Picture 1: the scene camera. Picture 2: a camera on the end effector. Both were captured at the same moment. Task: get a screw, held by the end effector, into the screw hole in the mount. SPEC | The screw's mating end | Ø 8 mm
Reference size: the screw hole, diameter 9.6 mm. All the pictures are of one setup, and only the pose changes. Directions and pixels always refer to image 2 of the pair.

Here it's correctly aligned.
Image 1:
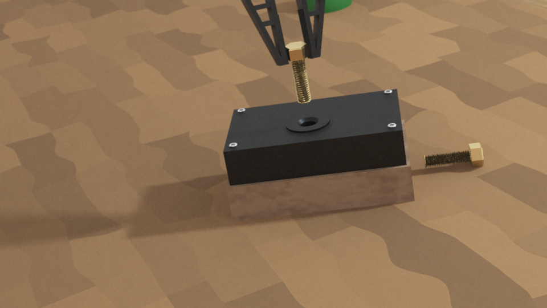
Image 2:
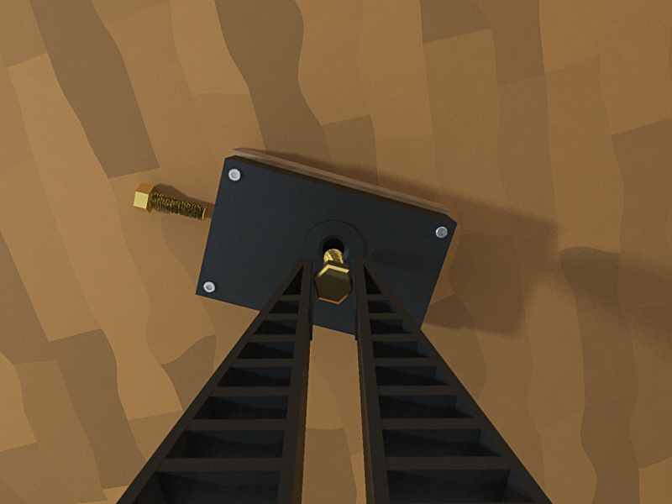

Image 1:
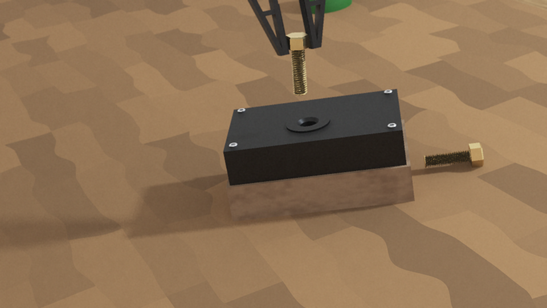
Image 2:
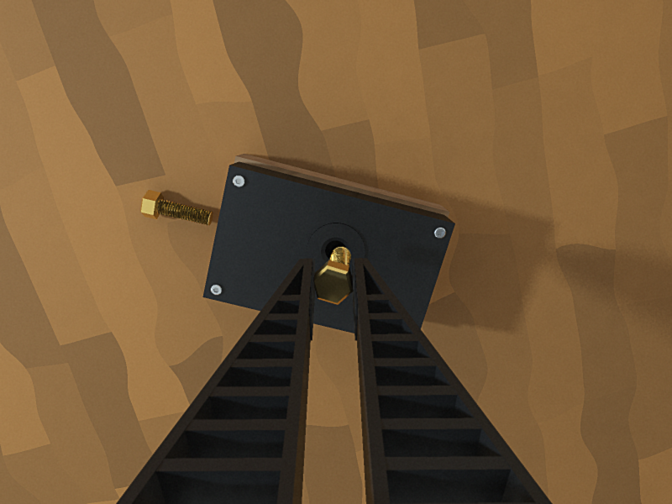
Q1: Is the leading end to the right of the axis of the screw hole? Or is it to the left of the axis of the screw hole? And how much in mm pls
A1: 2.2 mm right
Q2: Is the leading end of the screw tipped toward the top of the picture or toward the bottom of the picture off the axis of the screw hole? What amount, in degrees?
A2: 2° up
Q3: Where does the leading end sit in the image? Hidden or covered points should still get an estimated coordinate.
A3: x=341, y=255
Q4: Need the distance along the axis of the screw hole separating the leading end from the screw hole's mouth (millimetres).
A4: 19.6

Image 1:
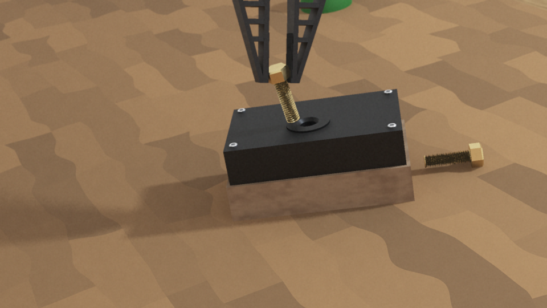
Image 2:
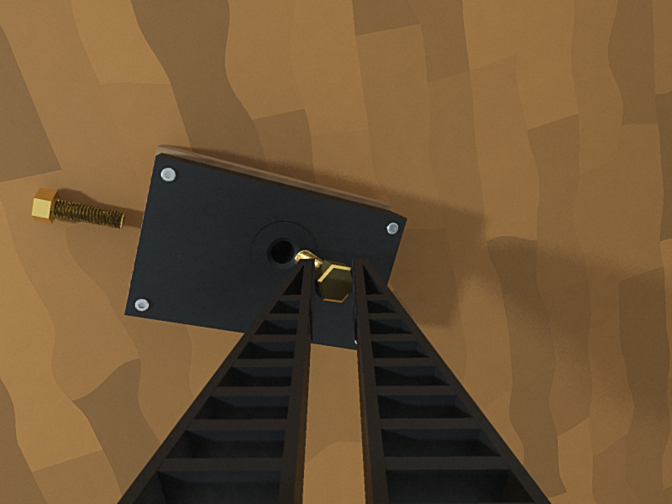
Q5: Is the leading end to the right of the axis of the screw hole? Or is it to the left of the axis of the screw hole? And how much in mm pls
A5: 7.8 mm right
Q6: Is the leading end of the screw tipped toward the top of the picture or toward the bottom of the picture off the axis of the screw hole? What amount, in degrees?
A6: 0°
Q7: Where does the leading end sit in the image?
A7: x=303, y=259
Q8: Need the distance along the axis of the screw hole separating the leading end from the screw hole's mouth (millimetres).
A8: 2.1

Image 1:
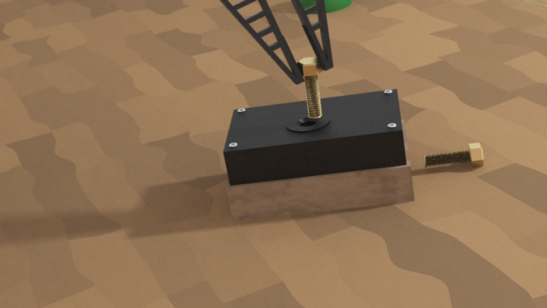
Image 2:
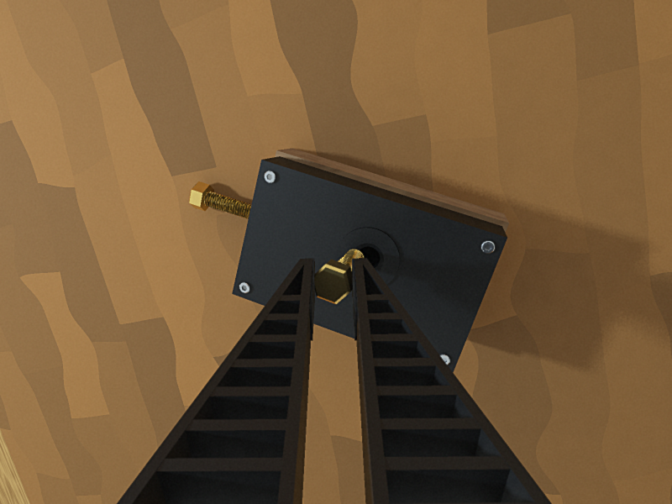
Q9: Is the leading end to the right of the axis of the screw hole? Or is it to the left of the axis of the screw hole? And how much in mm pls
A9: 4.7 mm left
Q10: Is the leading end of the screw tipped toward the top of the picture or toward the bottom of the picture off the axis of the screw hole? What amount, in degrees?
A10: 0°
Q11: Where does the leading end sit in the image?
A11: x=354, y=258
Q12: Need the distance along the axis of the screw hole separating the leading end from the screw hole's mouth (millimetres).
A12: 2.6
